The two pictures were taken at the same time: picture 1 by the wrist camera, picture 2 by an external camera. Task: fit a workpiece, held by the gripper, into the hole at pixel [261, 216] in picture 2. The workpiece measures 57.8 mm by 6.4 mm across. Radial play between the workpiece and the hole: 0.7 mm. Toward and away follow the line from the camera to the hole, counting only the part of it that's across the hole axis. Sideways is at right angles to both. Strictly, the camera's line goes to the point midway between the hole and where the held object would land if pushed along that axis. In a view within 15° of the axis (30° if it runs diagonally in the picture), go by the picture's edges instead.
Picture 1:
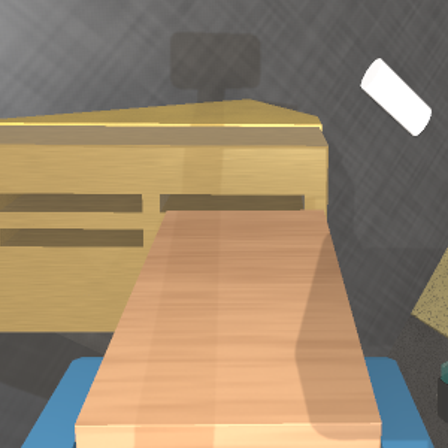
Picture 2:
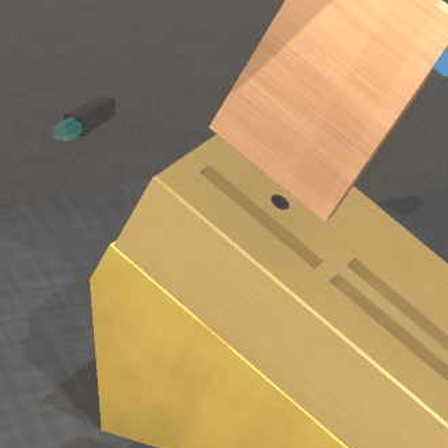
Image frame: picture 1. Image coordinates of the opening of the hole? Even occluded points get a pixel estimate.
[232, 203]
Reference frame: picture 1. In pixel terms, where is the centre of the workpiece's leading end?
[245, 218]
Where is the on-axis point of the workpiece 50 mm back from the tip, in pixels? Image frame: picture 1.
[239, 297]
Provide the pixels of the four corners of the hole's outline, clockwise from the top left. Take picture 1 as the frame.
[159, 194], [304, 195], [304, 213], [159, 212]
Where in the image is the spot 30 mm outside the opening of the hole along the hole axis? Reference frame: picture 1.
[226, 233]
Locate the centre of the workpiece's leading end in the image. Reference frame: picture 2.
[270, 172]
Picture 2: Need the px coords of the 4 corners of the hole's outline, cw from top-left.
[199, 172], [209, 164], [324, 261], [314, 269]
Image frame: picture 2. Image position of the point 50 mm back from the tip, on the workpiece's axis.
[334, 72]
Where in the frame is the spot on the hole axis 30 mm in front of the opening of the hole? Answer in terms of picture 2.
[296, 163]
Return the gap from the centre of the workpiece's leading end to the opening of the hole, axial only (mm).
20.1 mm
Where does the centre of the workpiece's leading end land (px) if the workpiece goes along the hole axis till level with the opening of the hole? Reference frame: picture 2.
[247, 207]
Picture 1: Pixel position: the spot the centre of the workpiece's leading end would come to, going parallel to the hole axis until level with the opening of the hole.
[247, 200]
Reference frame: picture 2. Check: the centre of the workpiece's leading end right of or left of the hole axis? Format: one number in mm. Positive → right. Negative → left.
-6.5
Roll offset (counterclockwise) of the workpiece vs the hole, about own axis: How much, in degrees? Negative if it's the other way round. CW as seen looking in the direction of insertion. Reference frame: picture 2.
0
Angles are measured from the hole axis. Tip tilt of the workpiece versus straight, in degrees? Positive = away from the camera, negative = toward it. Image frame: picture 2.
-4°
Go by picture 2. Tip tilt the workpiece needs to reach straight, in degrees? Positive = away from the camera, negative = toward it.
+4°
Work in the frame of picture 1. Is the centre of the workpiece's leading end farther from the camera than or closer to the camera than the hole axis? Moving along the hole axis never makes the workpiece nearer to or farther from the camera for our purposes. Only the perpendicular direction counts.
Closer
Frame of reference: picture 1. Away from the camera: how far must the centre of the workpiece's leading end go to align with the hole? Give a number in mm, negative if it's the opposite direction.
2.6
